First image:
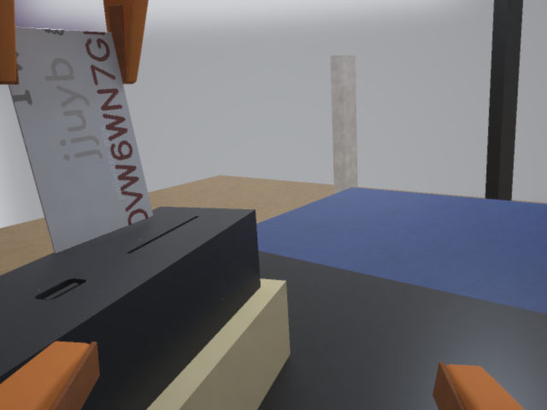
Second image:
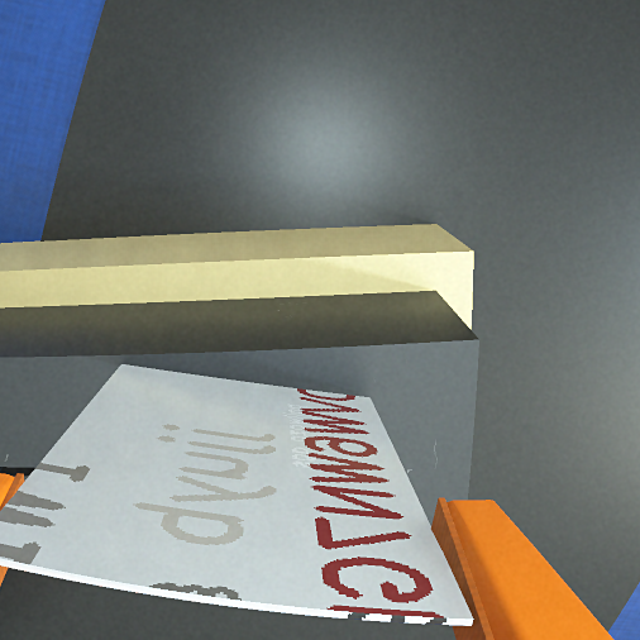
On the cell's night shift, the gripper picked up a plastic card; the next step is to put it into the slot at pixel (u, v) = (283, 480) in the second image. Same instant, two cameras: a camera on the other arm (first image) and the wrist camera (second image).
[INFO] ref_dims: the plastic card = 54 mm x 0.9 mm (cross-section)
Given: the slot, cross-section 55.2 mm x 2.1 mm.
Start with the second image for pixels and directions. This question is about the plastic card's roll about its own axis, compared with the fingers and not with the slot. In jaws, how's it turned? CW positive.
+4°
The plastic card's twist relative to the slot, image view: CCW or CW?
CW
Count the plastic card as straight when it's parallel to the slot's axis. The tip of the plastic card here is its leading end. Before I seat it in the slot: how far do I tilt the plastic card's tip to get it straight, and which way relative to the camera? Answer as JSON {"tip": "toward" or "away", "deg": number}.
{"tip": "toward", "deg": 7}
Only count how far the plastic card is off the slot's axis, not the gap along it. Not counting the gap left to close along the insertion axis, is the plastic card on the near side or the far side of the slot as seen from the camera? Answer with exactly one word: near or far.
near
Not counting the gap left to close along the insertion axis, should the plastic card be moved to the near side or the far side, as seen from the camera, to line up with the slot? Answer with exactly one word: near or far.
far
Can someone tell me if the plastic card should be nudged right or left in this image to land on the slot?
It should be nudged right.
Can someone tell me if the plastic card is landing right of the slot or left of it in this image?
It's landing left of it.
